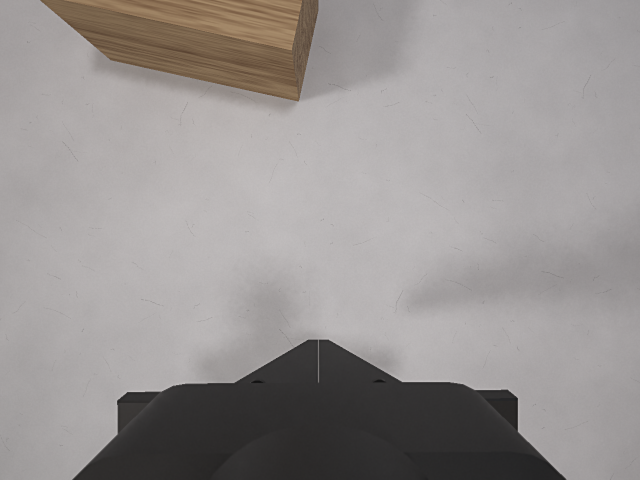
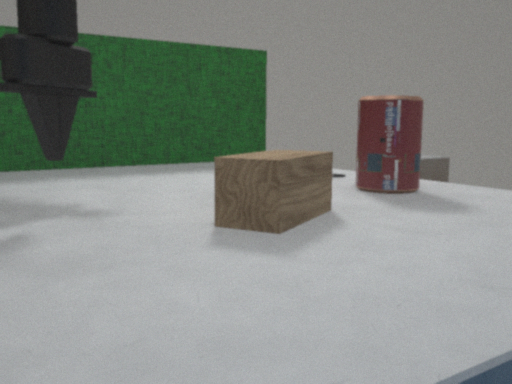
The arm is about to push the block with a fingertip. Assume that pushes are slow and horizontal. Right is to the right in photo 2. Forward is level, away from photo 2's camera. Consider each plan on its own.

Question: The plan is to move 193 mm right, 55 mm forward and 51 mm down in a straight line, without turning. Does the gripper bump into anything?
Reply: Yes

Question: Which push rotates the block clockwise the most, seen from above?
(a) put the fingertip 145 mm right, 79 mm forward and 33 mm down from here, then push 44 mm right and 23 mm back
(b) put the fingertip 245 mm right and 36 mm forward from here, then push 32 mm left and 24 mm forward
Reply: (a)

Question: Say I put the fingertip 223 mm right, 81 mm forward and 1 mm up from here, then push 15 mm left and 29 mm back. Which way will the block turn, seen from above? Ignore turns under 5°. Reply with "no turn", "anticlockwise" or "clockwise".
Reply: no turn

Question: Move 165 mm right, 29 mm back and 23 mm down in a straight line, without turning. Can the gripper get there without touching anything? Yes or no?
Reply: No

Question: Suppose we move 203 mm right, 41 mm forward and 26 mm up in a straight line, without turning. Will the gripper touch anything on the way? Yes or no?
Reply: No

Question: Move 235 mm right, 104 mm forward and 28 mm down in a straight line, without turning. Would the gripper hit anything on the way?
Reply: Yes.

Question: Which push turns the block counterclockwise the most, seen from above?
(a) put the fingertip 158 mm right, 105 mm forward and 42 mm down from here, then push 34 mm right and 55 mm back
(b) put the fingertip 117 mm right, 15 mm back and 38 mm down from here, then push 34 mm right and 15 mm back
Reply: (b)

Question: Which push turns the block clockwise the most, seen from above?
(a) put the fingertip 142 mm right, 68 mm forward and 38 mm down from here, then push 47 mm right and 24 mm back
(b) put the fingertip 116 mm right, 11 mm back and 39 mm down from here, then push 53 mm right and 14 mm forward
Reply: (a)
